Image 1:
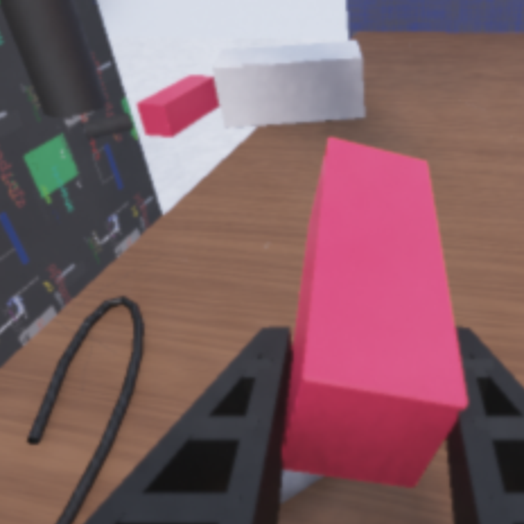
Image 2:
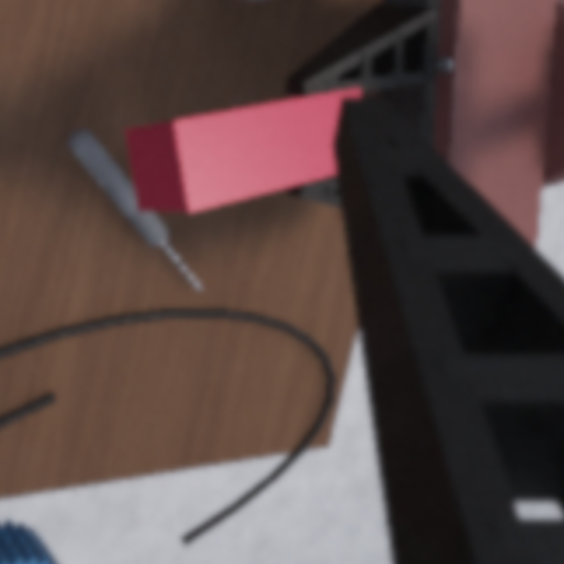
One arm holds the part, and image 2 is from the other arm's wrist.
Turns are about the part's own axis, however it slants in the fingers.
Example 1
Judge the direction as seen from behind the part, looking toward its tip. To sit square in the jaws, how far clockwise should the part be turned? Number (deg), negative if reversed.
-14.9
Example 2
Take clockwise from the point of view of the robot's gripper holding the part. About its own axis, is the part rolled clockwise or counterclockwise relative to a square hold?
Clockwise
